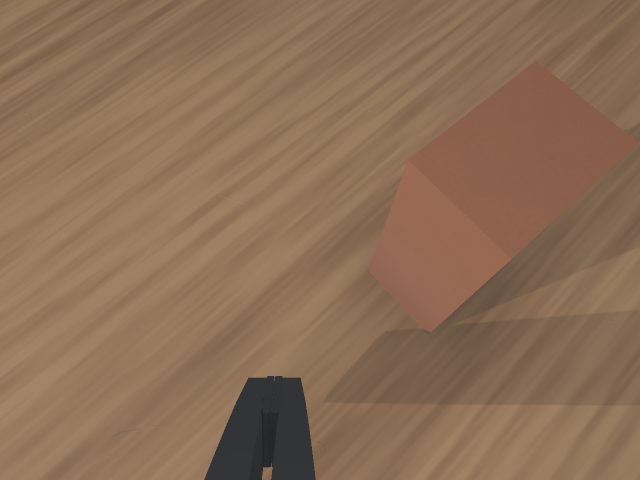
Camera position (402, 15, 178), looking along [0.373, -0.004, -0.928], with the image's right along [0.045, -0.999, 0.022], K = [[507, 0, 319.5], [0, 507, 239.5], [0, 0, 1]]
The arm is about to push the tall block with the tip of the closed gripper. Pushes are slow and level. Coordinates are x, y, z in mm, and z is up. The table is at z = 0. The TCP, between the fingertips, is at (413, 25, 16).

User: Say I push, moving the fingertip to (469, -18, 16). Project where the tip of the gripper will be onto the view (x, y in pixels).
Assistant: (410, 239)

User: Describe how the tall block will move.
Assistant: It slides, and turns clockwise by about 30° (seen from above).

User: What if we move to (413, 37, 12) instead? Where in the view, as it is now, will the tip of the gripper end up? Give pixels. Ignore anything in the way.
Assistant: (239, 400)
